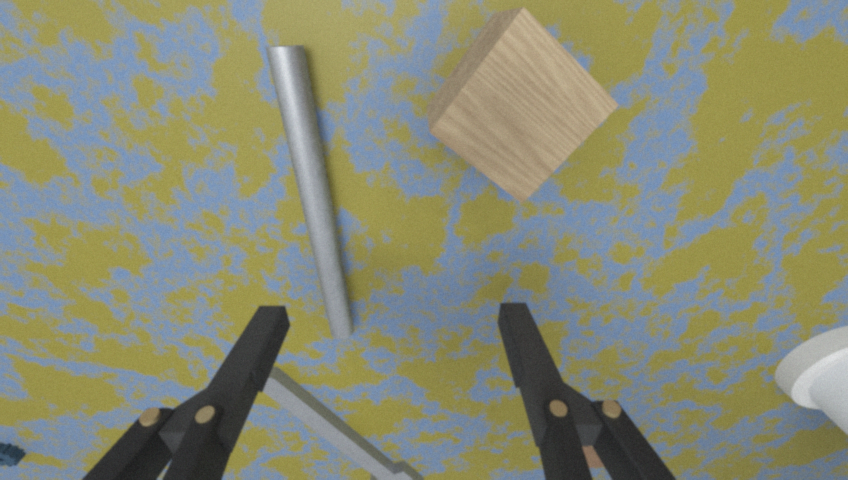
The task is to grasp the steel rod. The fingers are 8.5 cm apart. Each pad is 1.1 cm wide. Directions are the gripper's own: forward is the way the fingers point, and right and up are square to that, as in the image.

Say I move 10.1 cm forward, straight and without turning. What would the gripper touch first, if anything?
The steel rod

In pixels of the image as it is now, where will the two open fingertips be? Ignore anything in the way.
[336, 206] and [467, 205]

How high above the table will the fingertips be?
0.0 cm

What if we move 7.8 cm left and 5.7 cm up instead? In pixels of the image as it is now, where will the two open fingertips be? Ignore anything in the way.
[1, 182] and [274, 181]

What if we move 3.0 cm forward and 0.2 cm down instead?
[308, 274] and [485, 272]
